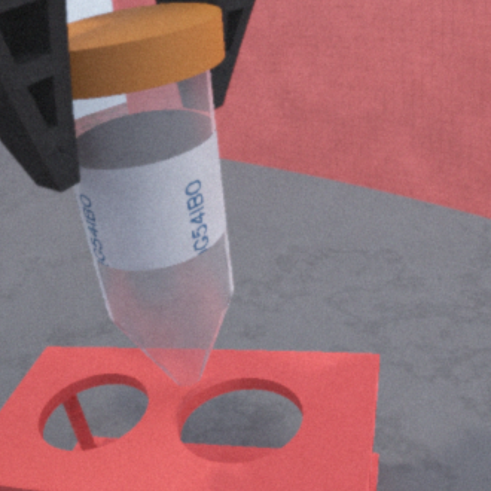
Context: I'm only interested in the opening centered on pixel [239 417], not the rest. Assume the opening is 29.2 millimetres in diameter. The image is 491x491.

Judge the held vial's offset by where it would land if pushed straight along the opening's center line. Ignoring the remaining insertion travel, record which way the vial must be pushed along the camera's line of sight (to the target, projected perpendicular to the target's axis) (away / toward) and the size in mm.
Toward, 12 mm
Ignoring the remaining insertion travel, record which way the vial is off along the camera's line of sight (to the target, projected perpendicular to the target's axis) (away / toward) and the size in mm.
Away, 12 mm
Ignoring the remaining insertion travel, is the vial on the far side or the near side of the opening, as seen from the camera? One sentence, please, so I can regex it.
It is on the far side.
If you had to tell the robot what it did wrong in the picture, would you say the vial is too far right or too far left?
I'd say it's too far left.
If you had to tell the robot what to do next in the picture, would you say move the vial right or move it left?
I'd say move it right.
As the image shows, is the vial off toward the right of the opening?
No
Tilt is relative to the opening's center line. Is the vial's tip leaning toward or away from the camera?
It's leaning away from the camera.
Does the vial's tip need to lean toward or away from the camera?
It needs to lean toward the camera.
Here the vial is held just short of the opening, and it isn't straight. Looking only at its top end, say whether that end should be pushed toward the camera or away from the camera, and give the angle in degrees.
Away from the camera, 8°
